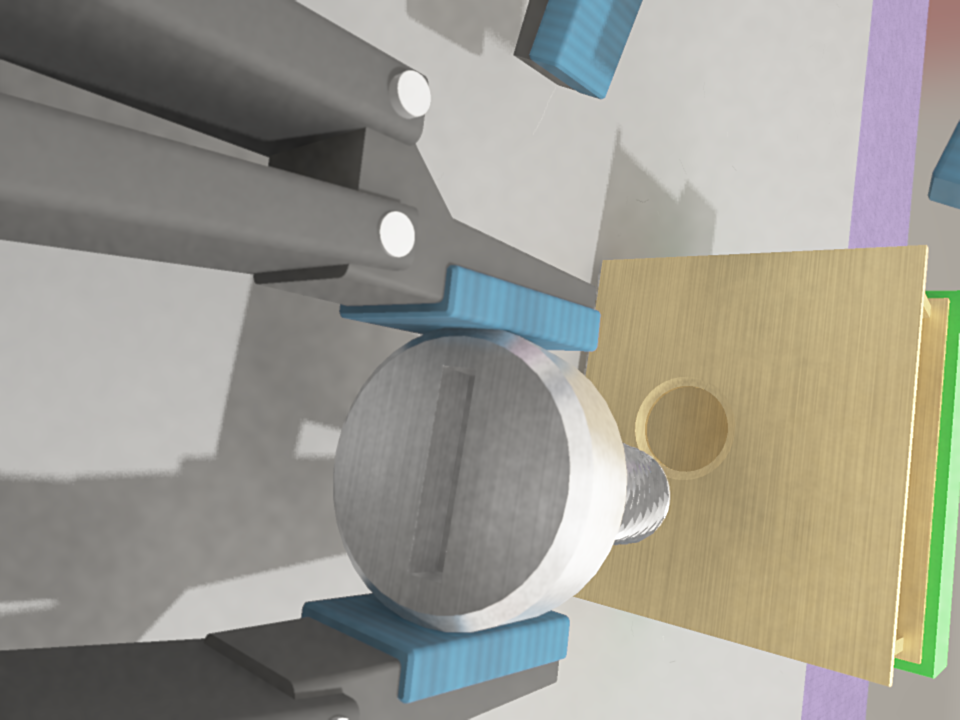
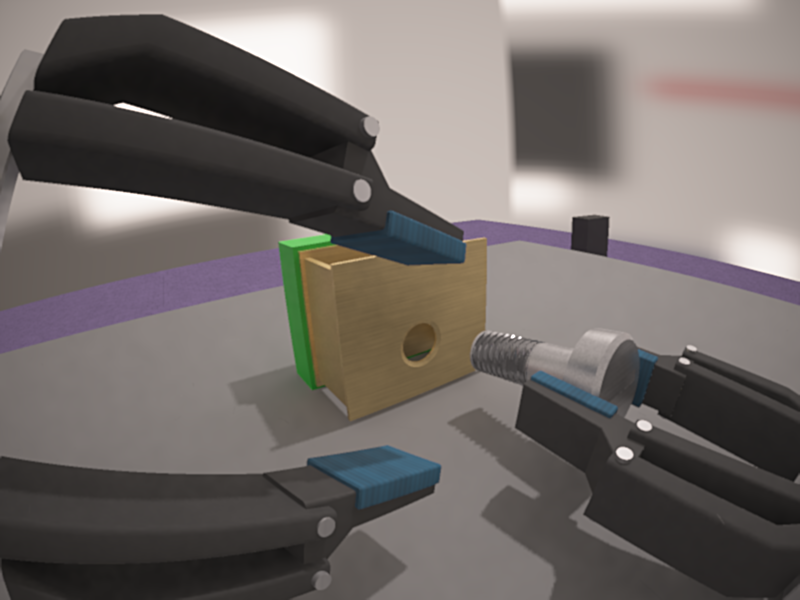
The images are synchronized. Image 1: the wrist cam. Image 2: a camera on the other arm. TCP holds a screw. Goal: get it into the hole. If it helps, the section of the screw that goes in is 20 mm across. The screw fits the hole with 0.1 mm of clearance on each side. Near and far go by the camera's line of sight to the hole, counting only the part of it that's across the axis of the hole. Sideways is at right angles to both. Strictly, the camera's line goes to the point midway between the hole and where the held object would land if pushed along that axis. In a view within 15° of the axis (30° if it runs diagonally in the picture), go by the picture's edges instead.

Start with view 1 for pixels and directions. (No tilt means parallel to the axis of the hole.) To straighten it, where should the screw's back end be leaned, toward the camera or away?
It should be leaned away from the camera.

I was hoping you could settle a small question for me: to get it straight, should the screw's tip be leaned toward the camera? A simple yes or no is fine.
Yes

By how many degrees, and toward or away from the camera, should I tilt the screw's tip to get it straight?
8 degrees, toward the camera.

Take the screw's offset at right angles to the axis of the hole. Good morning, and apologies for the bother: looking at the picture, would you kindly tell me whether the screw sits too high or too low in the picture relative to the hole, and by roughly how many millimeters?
Too low, by 17.1 mm
